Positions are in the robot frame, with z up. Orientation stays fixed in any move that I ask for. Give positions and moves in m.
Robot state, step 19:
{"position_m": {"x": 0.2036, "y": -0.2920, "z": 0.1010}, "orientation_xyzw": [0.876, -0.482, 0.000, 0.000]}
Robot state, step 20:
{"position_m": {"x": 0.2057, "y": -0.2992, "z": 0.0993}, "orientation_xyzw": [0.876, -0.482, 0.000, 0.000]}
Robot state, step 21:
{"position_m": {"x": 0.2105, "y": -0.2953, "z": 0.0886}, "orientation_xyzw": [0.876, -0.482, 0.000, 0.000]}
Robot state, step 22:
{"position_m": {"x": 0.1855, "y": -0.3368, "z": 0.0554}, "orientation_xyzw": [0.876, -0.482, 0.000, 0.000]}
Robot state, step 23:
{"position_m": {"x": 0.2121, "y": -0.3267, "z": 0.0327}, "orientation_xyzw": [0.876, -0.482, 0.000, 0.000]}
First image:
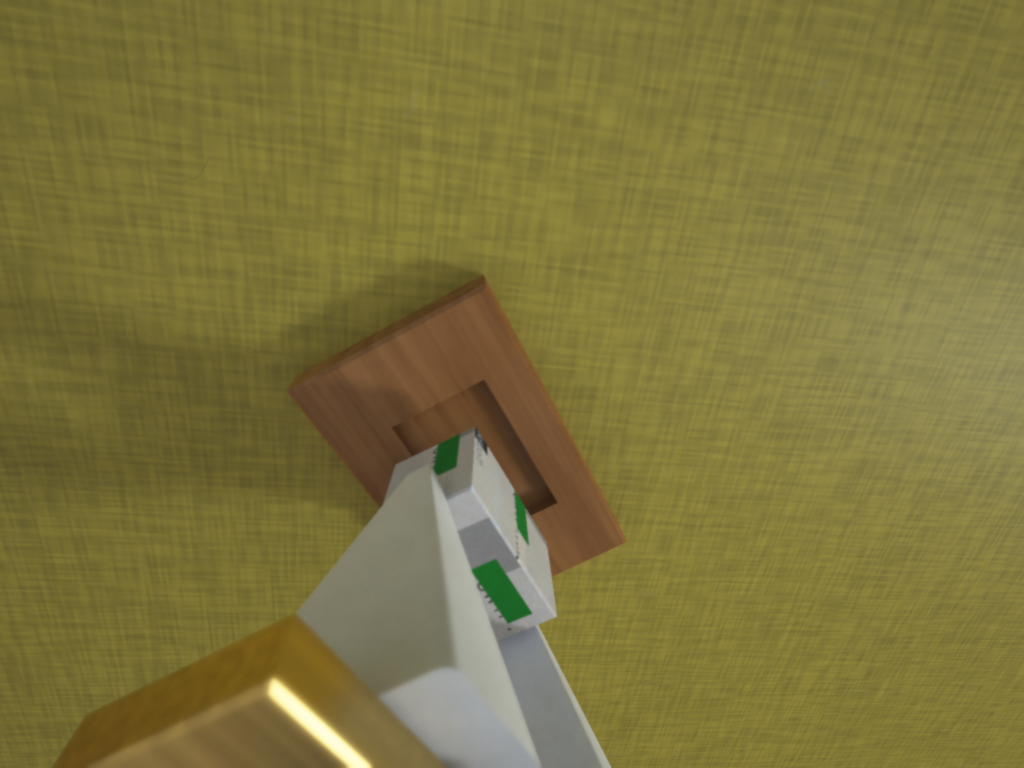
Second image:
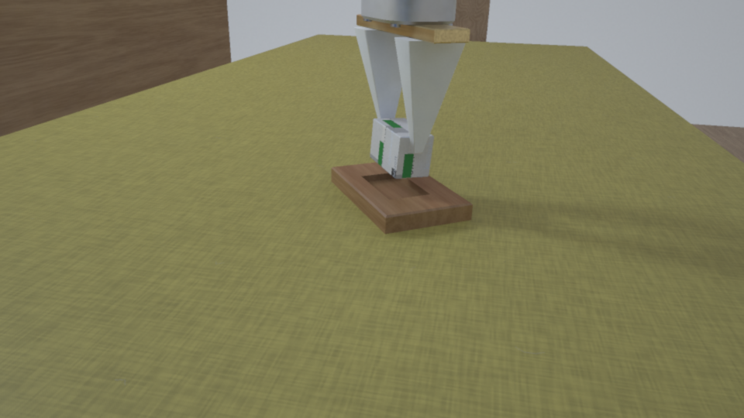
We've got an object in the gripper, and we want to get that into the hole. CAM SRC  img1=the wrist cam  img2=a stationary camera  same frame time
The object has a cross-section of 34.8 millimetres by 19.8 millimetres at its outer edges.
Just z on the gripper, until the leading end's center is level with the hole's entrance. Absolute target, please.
{"x": 0.2121, "y": -0.3267, "z": 0.0232}
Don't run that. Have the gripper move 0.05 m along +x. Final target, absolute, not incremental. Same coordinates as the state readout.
{"x": 0.2621, "y": -0.3267, "z": 0.0327}
